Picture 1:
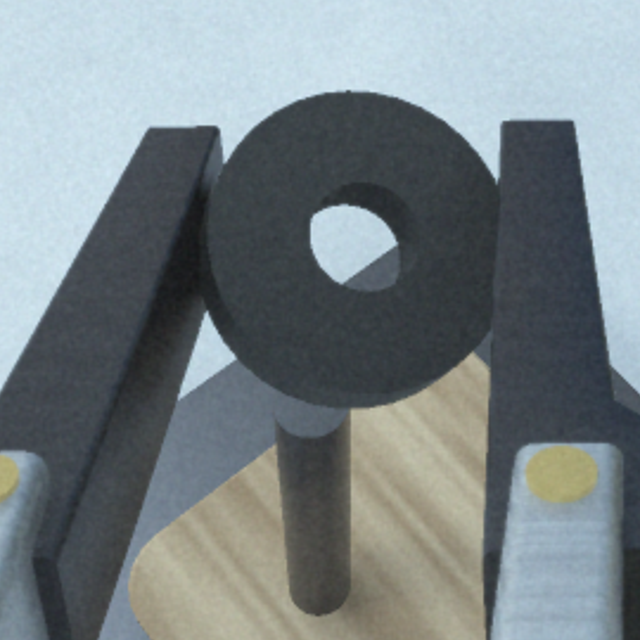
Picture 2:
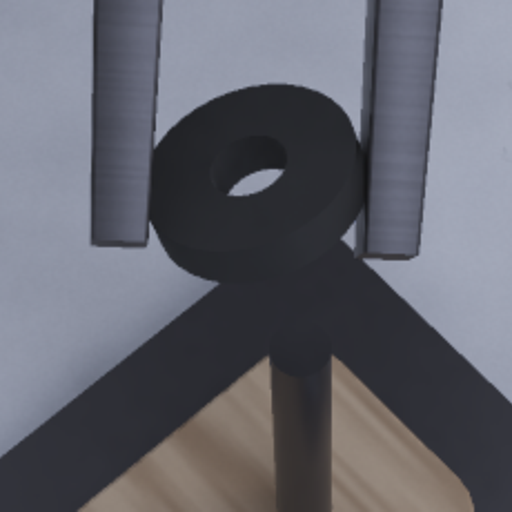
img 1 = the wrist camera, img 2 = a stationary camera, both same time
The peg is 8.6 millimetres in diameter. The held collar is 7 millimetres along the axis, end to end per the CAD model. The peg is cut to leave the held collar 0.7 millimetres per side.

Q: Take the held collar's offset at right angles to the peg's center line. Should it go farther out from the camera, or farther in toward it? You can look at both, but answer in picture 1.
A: Farther out from the camera, 3.5 mm.
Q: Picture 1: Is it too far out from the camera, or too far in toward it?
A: Too far in toward the camera, 3.5 mm.
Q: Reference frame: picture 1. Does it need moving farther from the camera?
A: Yes.
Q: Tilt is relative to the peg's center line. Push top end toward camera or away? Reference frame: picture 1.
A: away
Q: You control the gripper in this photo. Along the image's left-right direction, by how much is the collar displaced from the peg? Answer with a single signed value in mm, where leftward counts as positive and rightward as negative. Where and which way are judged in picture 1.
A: -4.0 mm
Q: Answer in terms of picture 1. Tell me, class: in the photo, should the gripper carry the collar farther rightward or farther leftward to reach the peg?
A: It should carry it farther leftward.
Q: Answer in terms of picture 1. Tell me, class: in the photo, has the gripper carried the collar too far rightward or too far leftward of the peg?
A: It has carried it too far rightward.
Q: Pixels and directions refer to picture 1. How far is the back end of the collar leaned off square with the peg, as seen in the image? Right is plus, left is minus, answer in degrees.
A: 13.6°
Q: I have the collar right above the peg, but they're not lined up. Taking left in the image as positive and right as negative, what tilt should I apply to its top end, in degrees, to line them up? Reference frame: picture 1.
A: 13.6°
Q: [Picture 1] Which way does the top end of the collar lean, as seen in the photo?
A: Right
